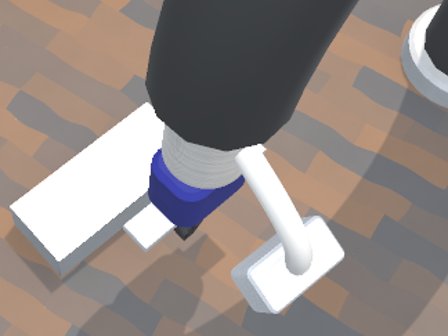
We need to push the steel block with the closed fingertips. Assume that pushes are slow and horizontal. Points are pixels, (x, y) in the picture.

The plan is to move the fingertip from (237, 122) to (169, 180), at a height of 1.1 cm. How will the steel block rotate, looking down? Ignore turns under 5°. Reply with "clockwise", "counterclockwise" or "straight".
clockwise
